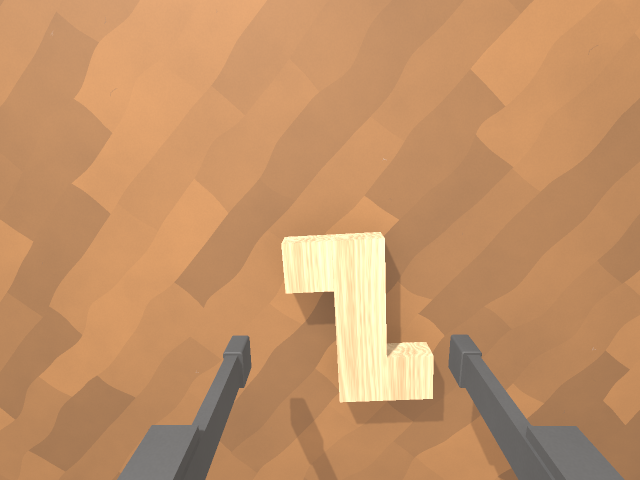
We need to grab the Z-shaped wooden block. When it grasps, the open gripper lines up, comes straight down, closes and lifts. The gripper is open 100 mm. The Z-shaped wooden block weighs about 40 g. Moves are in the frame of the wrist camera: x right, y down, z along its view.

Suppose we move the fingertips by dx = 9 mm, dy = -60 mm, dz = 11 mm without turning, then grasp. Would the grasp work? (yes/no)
yes

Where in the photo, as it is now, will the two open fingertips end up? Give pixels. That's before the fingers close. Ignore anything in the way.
(271, 233) and (458, 231)

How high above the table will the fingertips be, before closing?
10 mm

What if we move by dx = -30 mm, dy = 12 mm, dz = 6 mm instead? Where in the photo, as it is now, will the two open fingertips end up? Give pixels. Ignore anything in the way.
(195, 370) and (387, 370)

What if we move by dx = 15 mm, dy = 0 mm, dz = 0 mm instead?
(279, 351) and (478, 350)

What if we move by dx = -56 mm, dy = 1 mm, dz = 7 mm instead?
(148, 349) and (337, 348)

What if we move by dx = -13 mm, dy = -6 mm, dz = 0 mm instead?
(224, 340) and (422, 339)

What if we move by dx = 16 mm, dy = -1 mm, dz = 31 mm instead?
(287, 333) and (457, 332)
